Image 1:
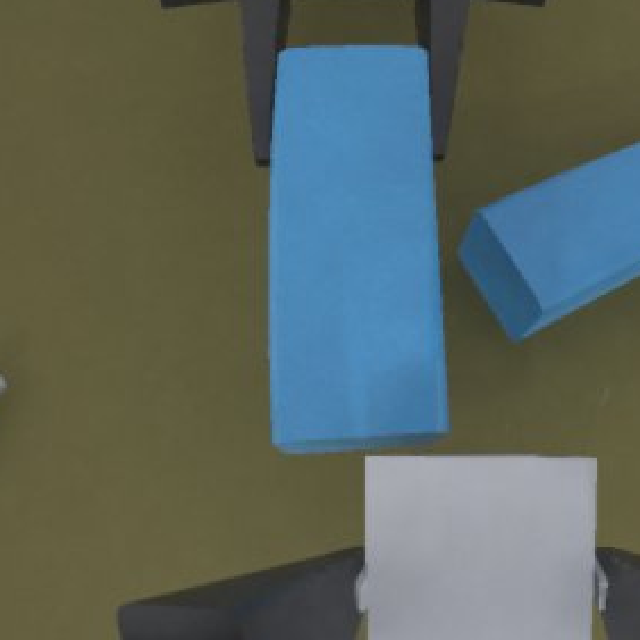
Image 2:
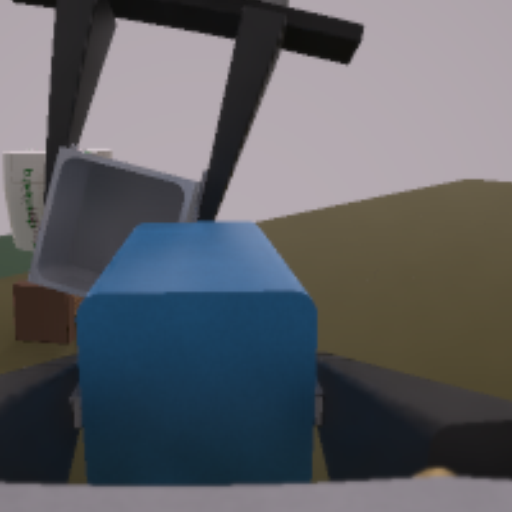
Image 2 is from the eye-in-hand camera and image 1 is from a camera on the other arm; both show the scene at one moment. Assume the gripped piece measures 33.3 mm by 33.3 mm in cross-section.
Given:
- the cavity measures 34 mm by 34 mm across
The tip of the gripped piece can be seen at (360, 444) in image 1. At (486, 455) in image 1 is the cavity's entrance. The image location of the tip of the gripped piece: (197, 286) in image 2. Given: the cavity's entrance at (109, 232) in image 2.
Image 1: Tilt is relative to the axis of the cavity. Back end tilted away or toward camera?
away
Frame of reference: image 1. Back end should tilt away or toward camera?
toward
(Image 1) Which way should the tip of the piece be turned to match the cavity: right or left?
Left
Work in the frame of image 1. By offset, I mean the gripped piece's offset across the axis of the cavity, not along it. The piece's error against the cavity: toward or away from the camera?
Away
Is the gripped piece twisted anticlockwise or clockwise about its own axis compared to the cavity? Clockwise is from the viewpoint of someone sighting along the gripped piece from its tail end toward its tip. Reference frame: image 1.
anticlockwise
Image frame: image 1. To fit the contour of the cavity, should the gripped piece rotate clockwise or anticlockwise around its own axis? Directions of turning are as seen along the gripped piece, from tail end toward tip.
clockwise
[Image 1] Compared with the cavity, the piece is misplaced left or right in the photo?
Left
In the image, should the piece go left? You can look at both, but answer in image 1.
No
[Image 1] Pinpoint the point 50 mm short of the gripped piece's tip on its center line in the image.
(351, 218)
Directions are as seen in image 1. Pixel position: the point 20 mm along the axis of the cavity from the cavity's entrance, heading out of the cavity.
(486, 351)
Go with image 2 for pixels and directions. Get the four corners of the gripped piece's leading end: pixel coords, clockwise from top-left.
(131, 223), (261, 221), (261, 346), (135, 348)
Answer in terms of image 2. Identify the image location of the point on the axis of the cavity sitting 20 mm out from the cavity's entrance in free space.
(93, 236)
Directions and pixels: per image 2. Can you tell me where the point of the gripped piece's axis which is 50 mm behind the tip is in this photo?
(197, 338)
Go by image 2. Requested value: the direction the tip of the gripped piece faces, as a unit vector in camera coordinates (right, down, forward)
[-0.01, -0.19, 0.98]
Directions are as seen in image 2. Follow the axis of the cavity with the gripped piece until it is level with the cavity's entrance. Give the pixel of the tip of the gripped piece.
(198, 284)
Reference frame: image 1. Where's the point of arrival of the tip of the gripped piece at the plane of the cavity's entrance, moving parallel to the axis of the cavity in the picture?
(360, 454)
